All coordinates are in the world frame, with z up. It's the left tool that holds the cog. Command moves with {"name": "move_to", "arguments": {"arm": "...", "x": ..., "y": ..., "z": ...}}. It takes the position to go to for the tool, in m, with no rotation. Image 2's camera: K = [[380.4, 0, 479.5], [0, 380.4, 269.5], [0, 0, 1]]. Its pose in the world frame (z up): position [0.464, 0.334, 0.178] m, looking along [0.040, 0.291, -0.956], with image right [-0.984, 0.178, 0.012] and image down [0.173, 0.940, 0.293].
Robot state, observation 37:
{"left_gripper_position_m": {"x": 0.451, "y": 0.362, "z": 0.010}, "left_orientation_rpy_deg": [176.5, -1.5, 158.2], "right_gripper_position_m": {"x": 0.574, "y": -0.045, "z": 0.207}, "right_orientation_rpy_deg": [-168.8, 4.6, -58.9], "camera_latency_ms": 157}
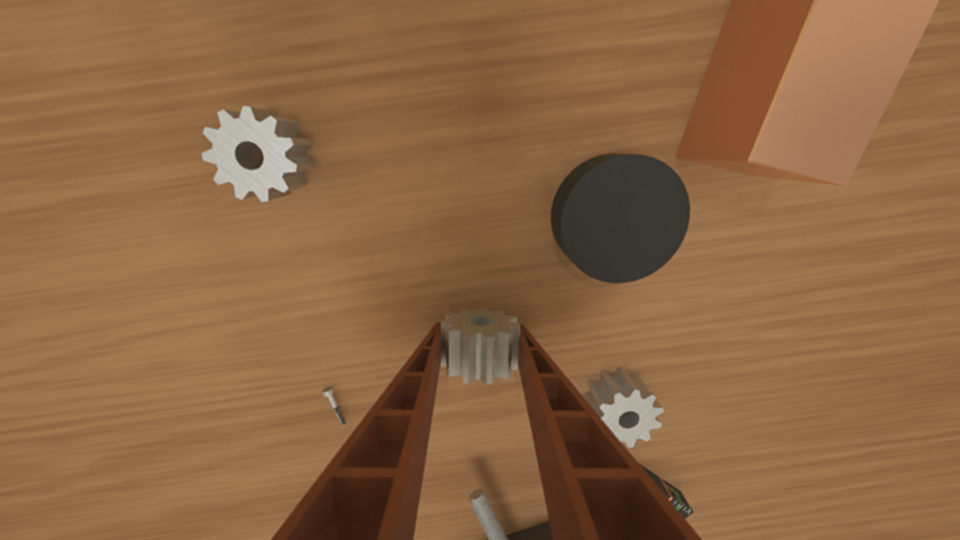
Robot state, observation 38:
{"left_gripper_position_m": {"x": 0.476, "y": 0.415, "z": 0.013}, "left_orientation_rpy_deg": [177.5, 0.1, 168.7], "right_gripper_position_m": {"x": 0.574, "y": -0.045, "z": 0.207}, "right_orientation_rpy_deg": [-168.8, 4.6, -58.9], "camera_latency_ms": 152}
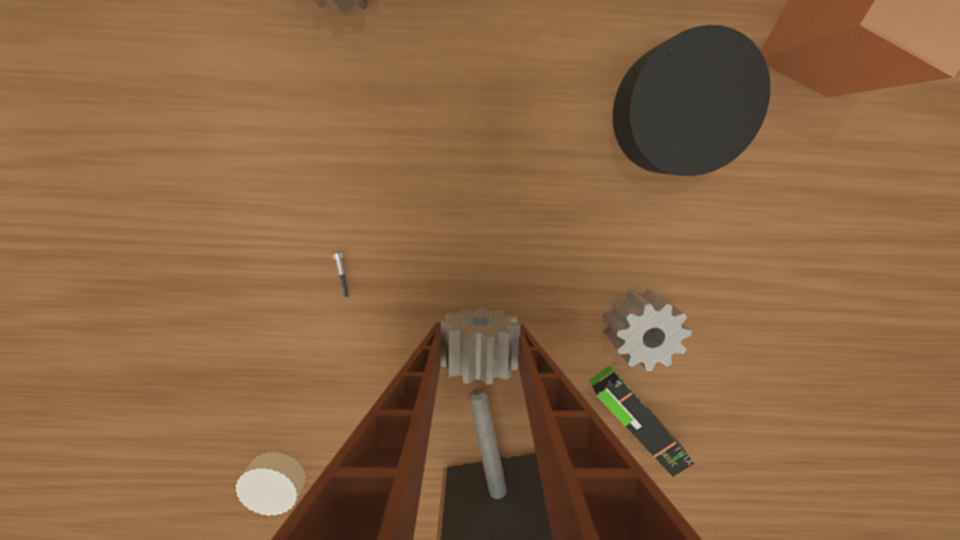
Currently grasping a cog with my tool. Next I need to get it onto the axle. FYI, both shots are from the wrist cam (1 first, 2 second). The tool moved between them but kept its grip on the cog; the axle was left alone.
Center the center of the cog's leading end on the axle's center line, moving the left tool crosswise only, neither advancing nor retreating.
{"name": "move_to", "arguments": {"arm": "left", "x": 0.480, "y": 0.415, "z": 0.012}}
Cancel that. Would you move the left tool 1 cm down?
{"name": "move_to", "arguments": {"arm": "left", "x": 0.476, "y": 0.415, "z": 0.003}}
